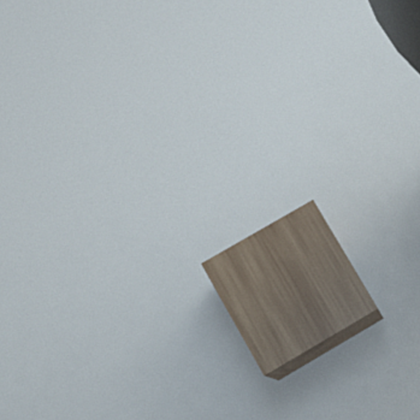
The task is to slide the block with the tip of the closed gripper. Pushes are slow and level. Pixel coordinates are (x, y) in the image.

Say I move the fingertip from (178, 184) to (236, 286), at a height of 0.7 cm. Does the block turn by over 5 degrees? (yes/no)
yes
